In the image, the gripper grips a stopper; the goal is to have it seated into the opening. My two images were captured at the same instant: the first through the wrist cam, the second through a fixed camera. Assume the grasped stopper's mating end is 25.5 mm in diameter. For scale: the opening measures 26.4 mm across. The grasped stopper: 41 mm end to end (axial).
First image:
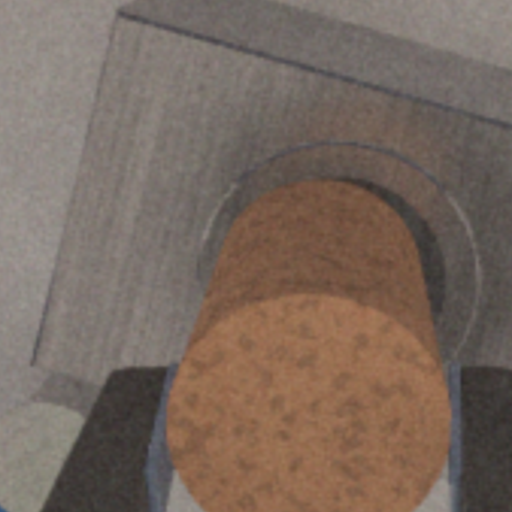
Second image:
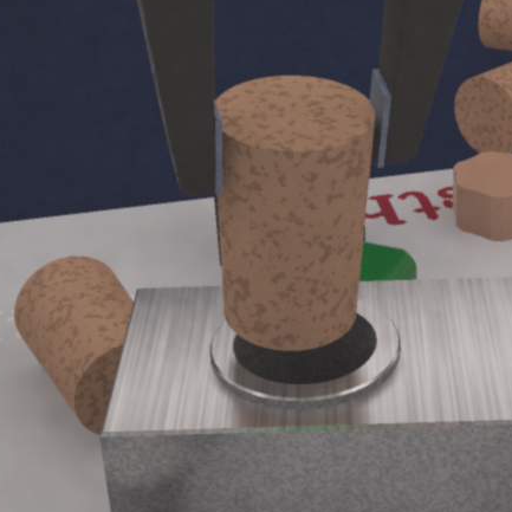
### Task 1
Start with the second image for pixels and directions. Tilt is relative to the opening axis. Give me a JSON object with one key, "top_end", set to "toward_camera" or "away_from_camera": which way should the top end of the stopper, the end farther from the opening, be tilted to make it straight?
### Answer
{"top_end": "away_from_camera"}
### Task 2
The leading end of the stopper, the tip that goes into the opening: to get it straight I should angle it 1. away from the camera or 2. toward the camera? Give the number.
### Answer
2
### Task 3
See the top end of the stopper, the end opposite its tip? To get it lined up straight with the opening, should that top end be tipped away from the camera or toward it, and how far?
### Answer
Away from the camera, 4 degrees.
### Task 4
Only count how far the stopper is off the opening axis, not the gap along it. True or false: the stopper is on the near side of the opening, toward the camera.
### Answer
False
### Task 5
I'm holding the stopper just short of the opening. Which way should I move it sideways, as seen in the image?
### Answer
Right.
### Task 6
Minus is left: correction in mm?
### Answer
2.3 mm
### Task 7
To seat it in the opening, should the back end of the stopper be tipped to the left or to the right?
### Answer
left
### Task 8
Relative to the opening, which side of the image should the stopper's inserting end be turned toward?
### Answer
Right
